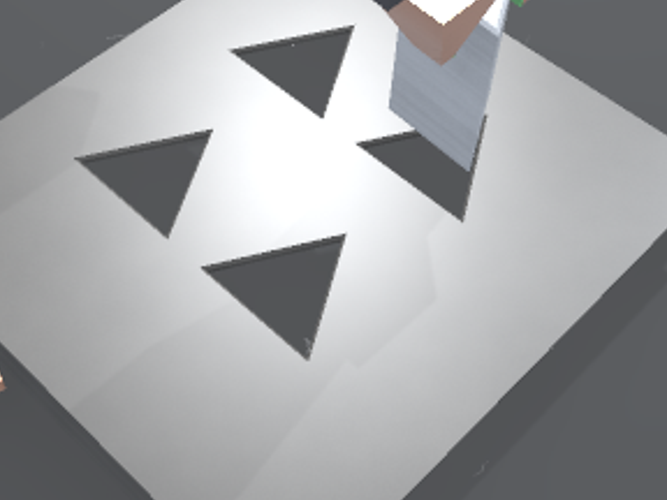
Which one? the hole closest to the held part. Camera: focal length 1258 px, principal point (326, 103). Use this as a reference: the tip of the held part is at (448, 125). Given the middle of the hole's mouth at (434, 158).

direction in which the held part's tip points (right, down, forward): [-0.04, 0.63, 0.77]
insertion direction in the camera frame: [0.00, 0.67, 0.75]
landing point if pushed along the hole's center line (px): (446, 142)
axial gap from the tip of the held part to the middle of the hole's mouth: 9 mm
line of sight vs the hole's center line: 39.5°
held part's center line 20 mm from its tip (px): (456, 85)

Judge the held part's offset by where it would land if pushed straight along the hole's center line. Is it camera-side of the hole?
No.

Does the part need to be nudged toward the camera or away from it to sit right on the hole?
Toward it
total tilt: 3.3°
